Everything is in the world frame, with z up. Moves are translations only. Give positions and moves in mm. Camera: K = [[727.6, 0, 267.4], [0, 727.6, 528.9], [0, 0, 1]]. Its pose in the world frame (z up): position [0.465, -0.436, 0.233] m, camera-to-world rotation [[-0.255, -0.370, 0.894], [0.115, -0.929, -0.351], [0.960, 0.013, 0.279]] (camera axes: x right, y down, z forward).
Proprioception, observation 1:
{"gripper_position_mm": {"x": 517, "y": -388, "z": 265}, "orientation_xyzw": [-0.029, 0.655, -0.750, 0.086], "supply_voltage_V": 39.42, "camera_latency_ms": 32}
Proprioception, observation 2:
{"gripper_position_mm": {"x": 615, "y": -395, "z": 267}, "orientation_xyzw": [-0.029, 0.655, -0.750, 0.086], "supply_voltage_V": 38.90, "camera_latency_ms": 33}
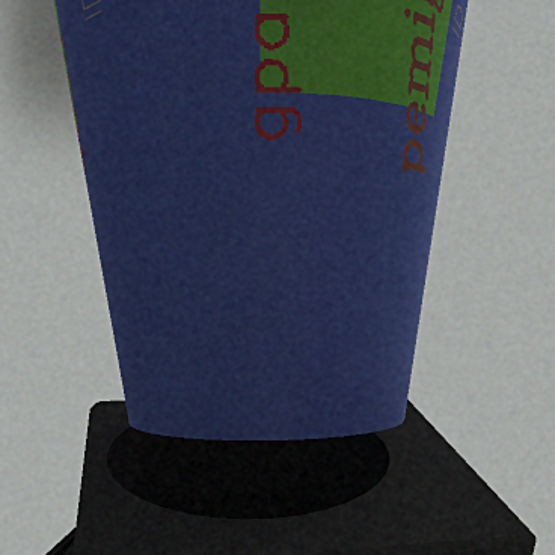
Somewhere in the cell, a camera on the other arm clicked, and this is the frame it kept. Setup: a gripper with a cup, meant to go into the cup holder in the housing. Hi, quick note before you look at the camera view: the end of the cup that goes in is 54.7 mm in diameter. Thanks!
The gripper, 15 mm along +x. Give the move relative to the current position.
{"x": 15, "y": 0, "z": 0}
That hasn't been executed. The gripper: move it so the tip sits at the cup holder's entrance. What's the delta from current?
{"x": 1, "y": -7, "z": -3}
